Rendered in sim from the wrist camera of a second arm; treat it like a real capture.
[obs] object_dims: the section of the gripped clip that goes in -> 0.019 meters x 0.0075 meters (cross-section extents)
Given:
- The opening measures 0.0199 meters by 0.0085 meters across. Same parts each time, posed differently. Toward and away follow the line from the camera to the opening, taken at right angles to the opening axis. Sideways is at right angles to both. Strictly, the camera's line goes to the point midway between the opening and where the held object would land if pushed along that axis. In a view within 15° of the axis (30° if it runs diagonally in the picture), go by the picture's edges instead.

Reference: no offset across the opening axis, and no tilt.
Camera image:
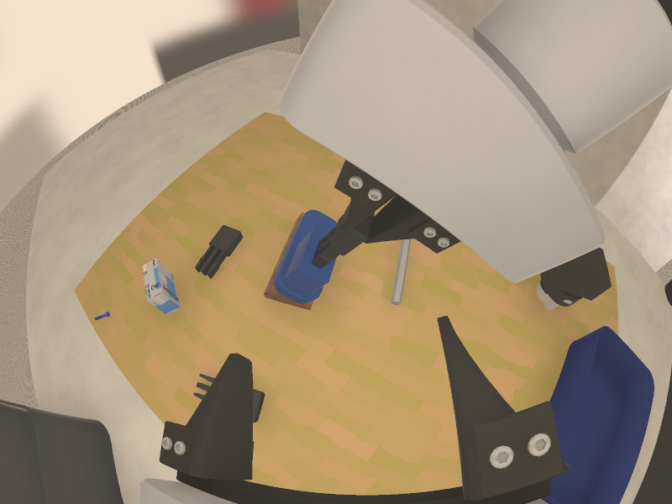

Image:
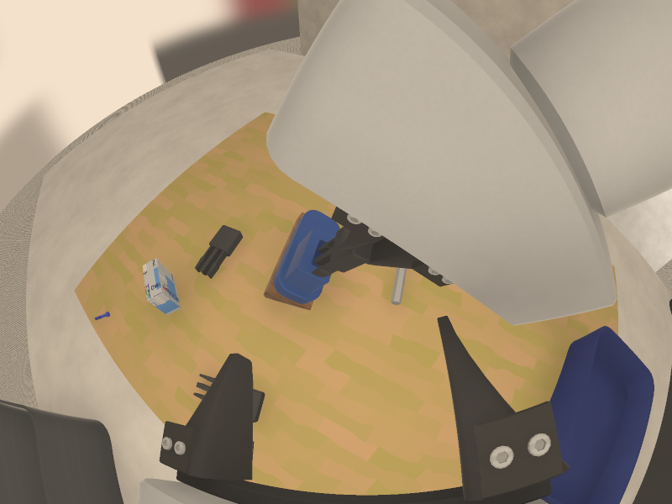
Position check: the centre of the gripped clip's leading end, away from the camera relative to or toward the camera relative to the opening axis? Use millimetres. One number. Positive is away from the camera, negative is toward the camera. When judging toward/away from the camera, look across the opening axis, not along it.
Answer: -6.9
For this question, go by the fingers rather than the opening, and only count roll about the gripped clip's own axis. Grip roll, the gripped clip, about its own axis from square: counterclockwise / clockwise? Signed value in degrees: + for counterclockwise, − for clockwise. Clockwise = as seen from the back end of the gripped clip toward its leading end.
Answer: 7
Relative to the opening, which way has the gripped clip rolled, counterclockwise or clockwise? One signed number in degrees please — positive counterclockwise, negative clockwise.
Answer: 7
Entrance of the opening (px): (321, 254)

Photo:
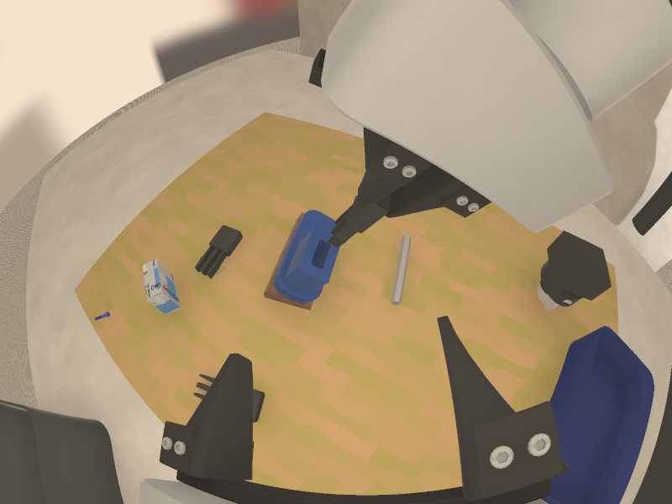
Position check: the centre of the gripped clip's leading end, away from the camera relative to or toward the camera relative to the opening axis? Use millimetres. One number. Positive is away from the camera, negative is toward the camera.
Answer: 9.7
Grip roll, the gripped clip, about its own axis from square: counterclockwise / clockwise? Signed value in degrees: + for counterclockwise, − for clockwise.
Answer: -15
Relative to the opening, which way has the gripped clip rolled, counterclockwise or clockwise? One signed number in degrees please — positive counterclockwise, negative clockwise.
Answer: 0
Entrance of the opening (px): (321, 254)

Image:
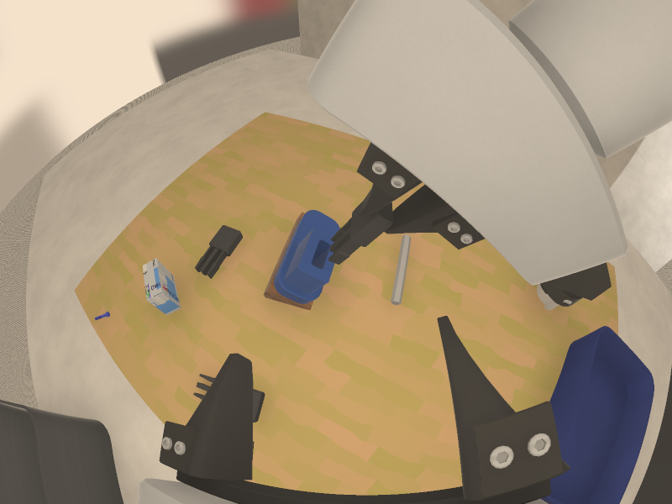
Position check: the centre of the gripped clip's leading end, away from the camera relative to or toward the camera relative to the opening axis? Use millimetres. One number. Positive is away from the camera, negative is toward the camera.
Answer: 2.0
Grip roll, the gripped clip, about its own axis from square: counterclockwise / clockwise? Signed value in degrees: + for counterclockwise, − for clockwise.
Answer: 10
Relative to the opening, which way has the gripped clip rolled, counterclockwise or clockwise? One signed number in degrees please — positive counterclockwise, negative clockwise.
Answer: 7
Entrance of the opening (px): (321, 254)

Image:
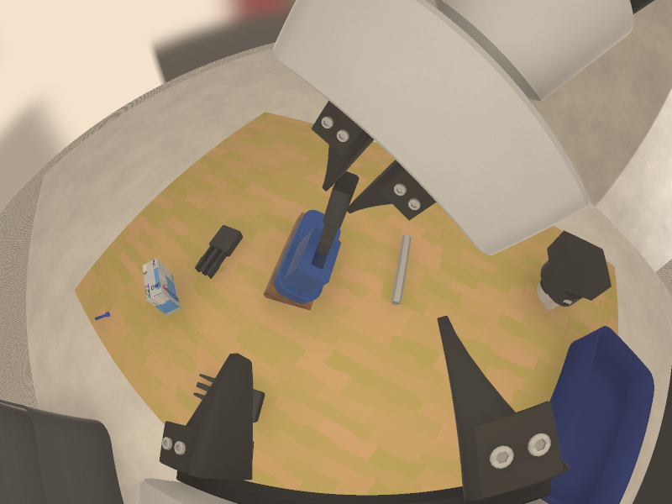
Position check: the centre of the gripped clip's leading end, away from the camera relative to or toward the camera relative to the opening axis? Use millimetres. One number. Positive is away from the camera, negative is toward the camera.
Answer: 5.0
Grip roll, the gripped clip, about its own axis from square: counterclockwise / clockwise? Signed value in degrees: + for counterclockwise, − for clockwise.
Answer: 11
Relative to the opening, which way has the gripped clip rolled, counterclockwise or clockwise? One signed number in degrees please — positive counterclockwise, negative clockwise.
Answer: -4
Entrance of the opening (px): (321, 254)

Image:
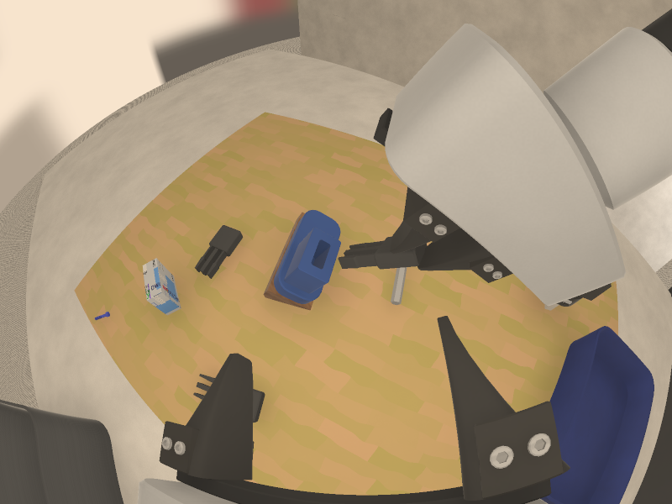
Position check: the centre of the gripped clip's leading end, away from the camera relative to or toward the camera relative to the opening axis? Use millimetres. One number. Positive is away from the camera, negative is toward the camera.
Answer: 7.5
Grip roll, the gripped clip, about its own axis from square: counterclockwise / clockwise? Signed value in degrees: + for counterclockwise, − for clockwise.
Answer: -26
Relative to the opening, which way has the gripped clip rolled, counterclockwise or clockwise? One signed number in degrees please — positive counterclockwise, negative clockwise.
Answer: -26
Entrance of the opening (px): (321, 254)

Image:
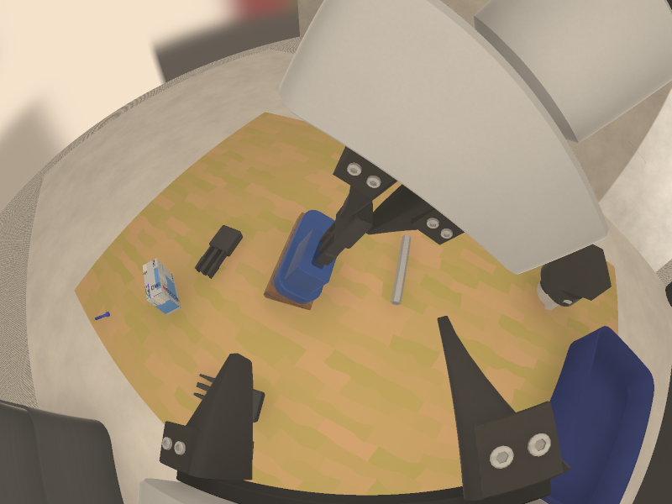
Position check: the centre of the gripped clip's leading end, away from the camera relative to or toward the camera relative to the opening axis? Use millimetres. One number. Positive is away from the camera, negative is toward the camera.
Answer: -0.3
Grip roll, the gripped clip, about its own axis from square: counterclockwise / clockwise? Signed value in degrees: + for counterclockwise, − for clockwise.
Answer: 10
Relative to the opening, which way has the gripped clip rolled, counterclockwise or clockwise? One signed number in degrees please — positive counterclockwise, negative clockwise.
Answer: 10
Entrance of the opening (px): (321, 254)
